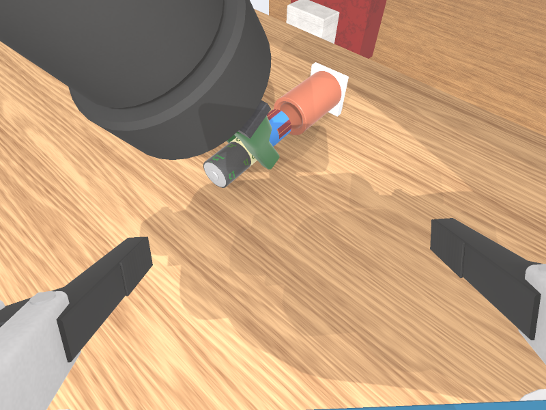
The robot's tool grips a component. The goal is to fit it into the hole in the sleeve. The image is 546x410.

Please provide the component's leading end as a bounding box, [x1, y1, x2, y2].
[269, 109, 291, 134]
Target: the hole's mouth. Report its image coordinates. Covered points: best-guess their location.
(289, 117)
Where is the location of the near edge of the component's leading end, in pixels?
(287, 116)
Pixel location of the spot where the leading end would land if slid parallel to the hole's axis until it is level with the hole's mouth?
(289, 115)
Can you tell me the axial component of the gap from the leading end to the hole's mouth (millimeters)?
11 mm
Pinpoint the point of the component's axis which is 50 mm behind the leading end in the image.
(235, 158)
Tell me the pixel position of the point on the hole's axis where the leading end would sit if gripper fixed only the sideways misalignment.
(280, 124)
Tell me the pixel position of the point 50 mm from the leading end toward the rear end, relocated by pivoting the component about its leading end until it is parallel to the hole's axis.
(233, 157)
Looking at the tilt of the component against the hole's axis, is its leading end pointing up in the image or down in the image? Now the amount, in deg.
up, 1°
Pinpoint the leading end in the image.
(280, 122)
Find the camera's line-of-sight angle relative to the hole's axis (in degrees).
49°
